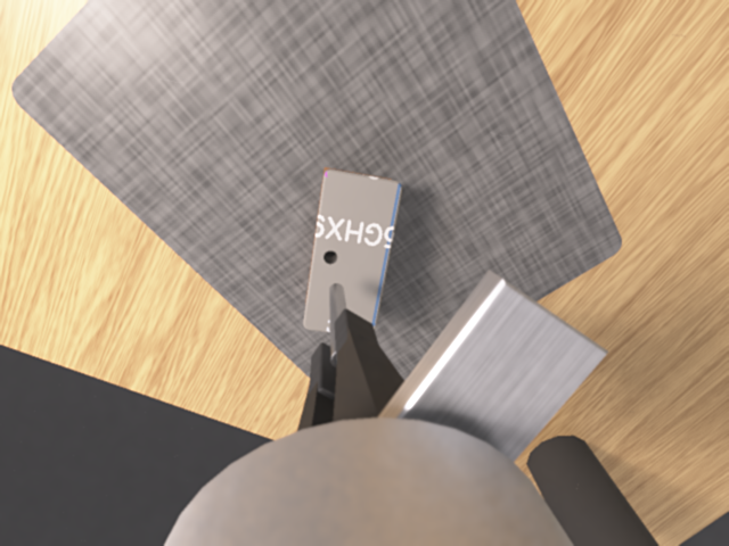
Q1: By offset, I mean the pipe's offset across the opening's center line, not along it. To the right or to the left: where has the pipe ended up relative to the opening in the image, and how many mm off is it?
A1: To the right, 2.6 mm
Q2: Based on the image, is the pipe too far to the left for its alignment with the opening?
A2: No
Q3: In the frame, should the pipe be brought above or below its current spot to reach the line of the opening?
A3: Above
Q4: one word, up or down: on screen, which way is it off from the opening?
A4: down
